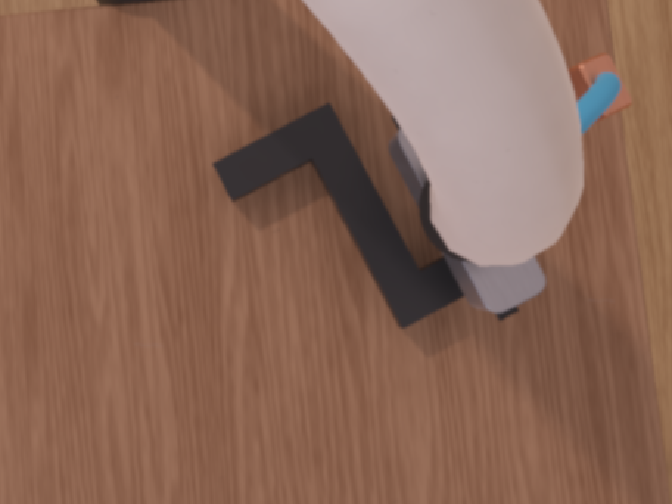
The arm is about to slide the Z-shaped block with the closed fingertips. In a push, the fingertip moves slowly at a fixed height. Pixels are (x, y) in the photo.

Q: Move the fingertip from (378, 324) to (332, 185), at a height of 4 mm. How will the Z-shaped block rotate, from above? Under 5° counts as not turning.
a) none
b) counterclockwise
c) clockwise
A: a
